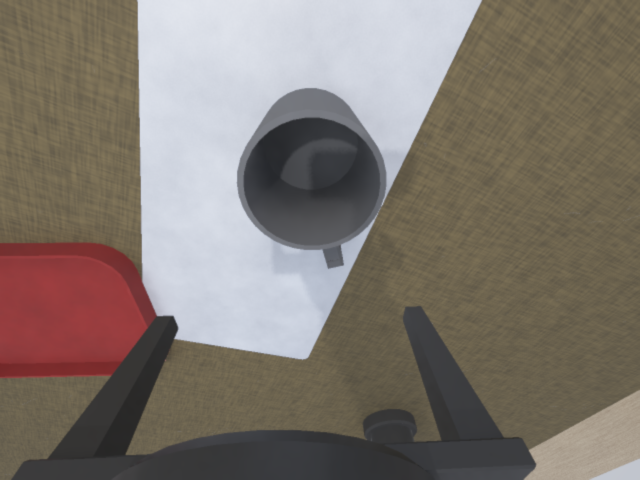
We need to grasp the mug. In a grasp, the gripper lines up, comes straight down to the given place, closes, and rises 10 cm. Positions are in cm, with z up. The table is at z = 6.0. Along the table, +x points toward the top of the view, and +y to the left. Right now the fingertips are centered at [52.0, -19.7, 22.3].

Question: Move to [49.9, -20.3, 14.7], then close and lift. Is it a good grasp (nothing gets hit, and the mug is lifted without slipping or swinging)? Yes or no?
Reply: No

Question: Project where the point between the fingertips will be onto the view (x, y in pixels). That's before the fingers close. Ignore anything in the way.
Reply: [308, 246]

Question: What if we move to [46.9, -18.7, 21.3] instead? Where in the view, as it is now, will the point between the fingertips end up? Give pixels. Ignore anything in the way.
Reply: [276, 369]

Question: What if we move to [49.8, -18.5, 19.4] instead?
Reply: [272, 301]

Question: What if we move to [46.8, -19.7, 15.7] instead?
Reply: [300, 293]

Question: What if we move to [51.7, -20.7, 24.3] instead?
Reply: [316, 369]
